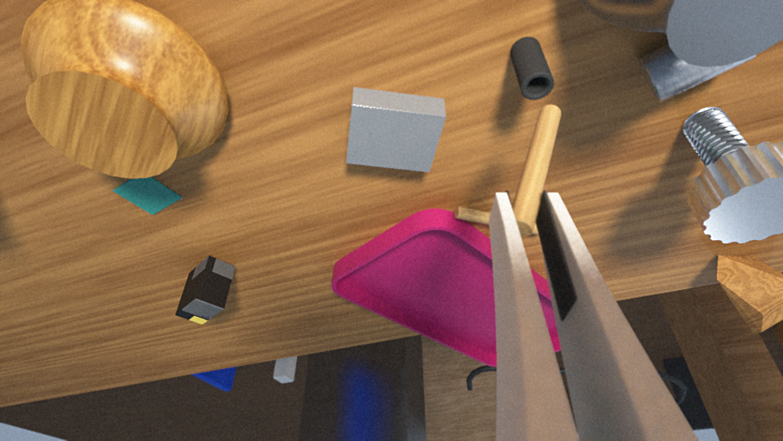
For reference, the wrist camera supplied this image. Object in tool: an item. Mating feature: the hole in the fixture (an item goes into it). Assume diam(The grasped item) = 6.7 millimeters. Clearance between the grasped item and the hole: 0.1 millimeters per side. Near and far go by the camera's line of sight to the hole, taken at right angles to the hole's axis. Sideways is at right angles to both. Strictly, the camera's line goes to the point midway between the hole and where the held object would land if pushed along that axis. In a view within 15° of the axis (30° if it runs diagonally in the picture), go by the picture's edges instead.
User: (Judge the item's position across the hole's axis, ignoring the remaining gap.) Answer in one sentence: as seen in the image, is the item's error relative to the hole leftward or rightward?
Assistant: Its error is rightward.

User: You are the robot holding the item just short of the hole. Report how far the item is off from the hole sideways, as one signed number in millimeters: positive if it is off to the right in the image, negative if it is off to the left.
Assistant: +1.1 mm

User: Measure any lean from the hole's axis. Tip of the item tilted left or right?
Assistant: Right

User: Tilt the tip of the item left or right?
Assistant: Left
